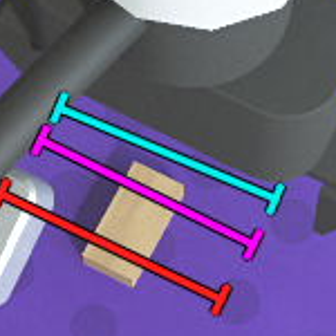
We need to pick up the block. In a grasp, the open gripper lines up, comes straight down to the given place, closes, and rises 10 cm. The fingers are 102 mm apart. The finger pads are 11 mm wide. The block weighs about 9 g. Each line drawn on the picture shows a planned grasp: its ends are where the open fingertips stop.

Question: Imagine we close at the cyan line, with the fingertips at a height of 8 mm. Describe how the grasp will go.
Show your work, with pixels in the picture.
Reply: Open fingertips: (59, 107) and (275, 198)
Way in: clear.
Between the pads: nothing. They close 5 mm to the side of it.
Answer: The fingers miss it, and close on air.
